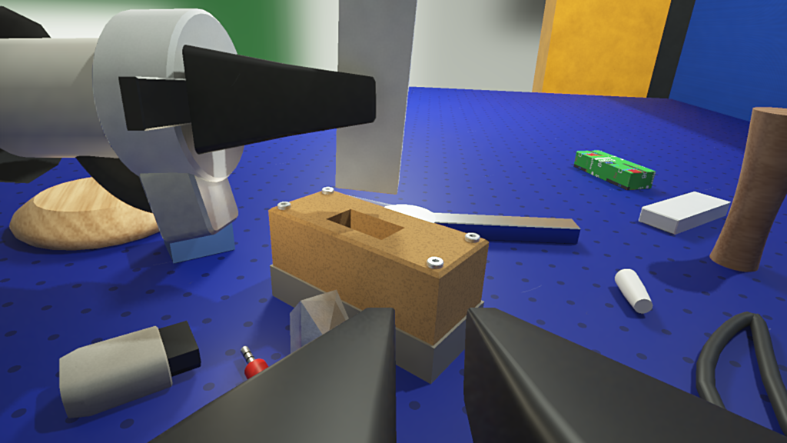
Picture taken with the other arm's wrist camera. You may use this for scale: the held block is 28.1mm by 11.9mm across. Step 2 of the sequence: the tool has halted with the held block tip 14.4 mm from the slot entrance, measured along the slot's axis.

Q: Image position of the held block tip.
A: x=367, y=186
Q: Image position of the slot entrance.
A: x=365, y=223
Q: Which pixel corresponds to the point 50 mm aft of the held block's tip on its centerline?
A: x=374, y=76
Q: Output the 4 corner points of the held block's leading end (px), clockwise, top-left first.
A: x=341, y=177, x=397, y=184, x=395, y=194, x=337, y=188
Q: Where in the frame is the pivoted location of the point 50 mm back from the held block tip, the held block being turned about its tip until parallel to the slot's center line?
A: x=369, y=73
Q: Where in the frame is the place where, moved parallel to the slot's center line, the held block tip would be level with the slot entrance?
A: x=367, y=214
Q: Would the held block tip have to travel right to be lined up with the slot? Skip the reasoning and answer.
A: no
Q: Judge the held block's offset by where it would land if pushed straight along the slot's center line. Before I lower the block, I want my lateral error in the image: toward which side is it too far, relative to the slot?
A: The right.
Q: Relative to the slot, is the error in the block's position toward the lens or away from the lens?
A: Away from the lens
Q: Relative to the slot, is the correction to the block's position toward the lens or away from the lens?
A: Toward the lens
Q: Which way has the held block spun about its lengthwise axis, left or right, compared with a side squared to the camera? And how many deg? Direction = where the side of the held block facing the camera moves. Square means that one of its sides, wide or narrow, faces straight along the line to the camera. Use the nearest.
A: left, 6°
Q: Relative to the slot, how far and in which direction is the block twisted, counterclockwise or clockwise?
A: It's twisted 34° counterclockwise.
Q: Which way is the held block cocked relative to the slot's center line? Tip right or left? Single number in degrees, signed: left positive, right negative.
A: 2
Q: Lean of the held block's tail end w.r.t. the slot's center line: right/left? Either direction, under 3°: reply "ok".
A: ok
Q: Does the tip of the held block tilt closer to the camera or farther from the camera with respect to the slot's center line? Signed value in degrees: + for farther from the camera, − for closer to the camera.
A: 9
